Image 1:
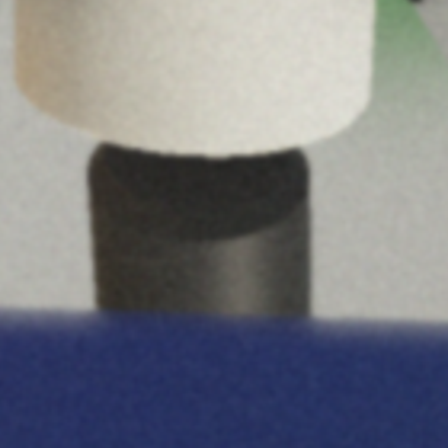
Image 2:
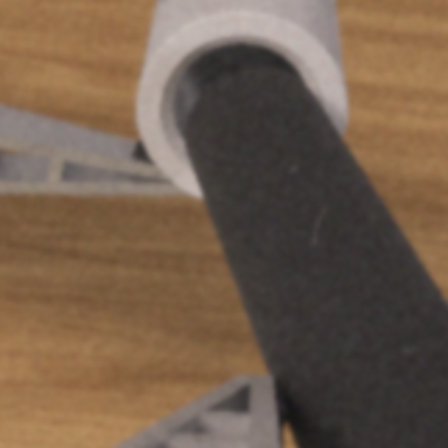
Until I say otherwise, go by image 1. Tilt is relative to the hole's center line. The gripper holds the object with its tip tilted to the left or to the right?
The tip is tilted to the left.

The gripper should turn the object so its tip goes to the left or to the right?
So the tip goes to the right.

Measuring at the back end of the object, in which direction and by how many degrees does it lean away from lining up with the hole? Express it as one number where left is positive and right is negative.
-3°

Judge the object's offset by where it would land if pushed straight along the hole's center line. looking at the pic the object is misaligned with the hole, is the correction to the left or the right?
to the left

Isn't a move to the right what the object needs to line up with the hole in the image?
No

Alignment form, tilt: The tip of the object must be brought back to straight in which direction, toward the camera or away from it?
The tip must be brought back 10° away from the camera.

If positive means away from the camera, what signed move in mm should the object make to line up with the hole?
-1.7 mm
